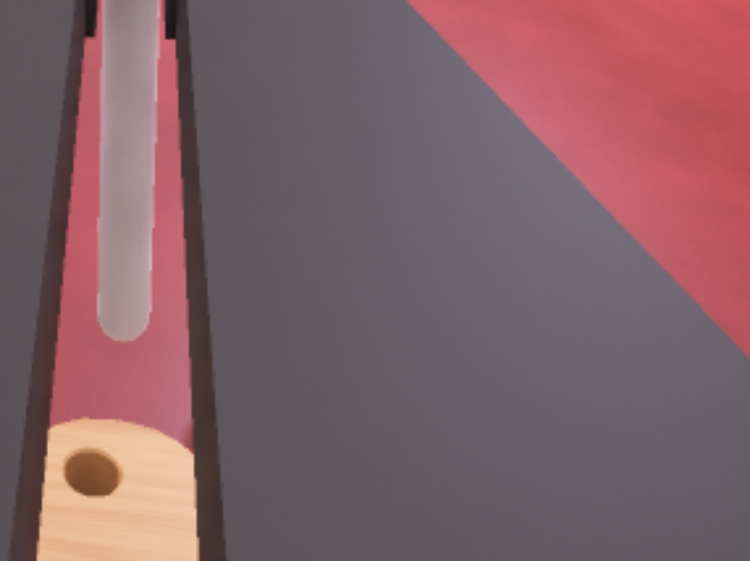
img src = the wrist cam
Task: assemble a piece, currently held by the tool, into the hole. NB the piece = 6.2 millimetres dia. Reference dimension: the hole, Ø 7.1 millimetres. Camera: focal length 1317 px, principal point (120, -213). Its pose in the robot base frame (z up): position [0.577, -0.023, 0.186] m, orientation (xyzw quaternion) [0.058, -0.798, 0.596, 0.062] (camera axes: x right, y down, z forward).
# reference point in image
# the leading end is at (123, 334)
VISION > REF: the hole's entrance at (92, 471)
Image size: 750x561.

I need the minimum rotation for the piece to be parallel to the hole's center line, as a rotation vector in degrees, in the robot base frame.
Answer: [0, -9, 0]
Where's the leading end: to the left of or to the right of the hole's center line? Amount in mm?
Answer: right, 0.3 mm
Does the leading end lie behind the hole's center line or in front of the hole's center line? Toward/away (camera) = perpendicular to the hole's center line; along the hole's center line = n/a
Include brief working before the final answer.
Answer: Leading end at (123, 334), hole at (92, 471)
Gap along the axis ≈ 22.0 mm
Pushed straight in, it lands at (92, 482)
Its miss has a component of 9.9 px toward the viewer
Scale that way ≈ 6.26 px/mm
Offset = 9.9 / 6.26 = 1.6 mm
Final answer: in front
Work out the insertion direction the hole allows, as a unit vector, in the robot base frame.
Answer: [0.00, 0.00, -1.00]
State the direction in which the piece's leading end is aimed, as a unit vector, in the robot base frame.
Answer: [-0.15, 0.00, -0.99]
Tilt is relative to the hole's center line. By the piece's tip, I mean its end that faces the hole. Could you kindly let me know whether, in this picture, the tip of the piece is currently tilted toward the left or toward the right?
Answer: The tip is tilted toward the right.
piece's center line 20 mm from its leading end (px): (126, 188)
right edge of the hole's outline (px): (120, 478)
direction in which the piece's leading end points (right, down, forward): [-0.02, 0.96, 0.29]
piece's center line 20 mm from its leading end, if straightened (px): (152, 190)
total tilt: 9°
